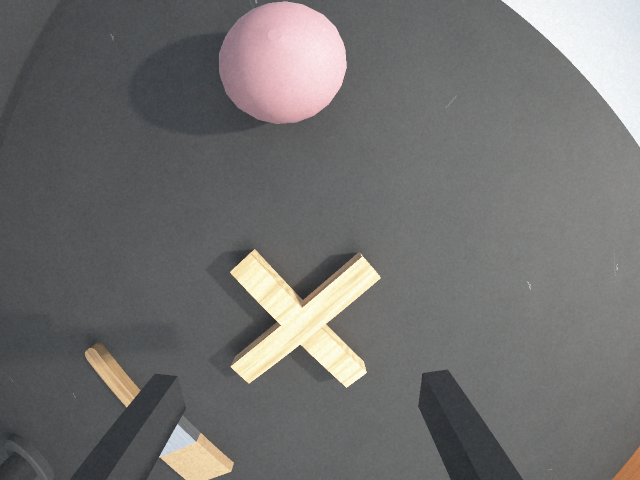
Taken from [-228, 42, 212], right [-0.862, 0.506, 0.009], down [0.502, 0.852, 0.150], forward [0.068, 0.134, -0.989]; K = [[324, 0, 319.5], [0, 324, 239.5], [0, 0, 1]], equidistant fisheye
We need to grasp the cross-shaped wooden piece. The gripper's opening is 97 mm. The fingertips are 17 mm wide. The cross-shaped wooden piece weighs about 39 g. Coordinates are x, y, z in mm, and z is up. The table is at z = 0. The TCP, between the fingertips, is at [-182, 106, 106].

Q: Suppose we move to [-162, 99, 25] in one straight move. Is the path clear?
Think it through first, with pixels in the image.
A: Path of the gripper's tip: [298, 395] to [272, 325]
Height above the table: 106 mm to 25 mm
Nothing is in the way.
Answer: Yes
